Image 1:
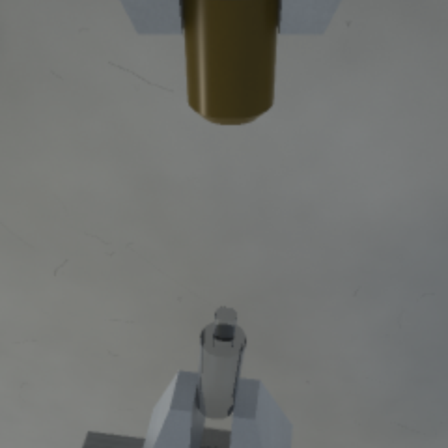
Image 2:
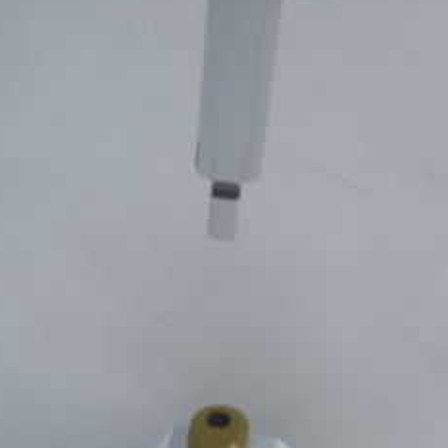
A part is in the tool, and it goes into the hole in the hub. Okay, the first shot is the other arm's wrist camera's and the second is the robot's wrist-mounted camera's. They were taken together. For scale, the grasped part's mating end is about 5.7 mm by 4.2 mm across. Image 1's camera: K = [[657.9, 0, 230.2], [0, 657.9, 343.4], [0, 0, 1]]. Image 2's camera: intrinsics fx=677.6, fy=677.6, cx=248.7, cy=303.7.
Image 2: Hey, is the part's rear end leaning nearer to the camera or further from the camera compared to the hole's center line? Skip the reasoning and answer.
further
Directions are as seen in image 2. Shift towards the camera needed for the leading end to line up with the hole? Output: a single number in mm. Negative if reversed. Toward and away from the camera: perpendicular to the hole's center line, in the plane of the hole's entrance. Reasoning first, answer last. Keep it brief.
Image 2: leading end at [221, 236], hole at [218, 420]
Image 1: leading end at [226, 314], hole at [232, 102]
Let g be the gap along the axis, d the offset away from image 2's camera, and s the offset to the right in image 2
s ≈ 2.2 mm
In image 2 it looks 36.5 mm out along the axis: 0.57 g + 0.82 d - 0.01 s = 36.5
In image 1 it looks 50.9 mm out along the axis: 0.9 g - 0.43 d - 0.09 s = 50.9
Solving: g = 58.6 mm, d = 3.8 mm
Final answer: 3.8
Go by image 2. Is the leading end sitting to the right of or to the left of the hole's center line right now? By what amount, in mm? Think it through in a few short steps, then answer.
Leading end at [221, 236], hole at [218, 420]
Gap along the axis ≈ 58.6 mm
Pushed straight in, it lands at [226, 407]
Its miss has a component of 8.6 px to the right
Scale that way ≈ 3.82 px/mm
Offset = 8.6 / 3.82 = 2.3 mm
Final answer: 2.3 mm right
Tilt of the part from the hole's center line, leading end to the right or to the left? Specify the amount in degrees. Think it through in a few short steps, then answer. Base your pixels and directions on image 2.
Leading end at [221, 236]
30 mm back along its center line: [236, 84]
If it were straight, that would be at [217, 100]
The difference has a component of 20.3 px to the right
At about 5.72 px/mm, that's 20.3 / 5.72 = 3.5 mm
Its rear end leans asin(3.5 / 30) = 7° that way, so its leading end points to the left
Final answer: 7° left
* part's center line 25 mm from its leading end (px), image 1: [221, 358]
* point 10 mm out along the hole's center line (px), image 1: [232, 150]
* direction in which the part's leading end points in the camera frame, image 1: [0.06, -0.47, -0.88]
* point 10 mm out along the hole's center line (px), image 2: [217, 396]
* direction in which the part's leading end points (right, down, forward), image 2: [-0.11, 0.86, 0.50]
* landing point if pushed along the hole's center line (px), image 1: [224, 92]
